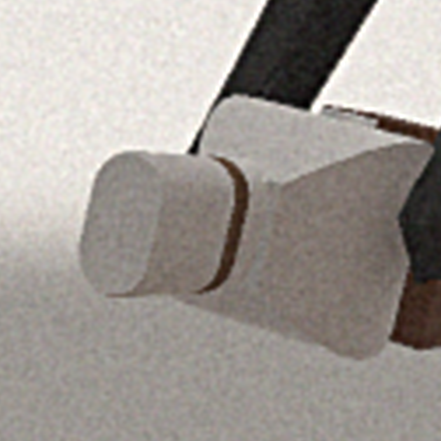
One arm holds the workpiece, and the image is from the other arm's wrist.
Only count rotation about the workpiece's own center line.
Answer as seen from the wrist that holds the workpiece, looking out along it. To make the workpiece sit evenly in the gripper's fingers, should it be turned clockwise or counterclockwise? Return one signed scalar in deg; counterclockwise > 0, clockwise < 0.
-15
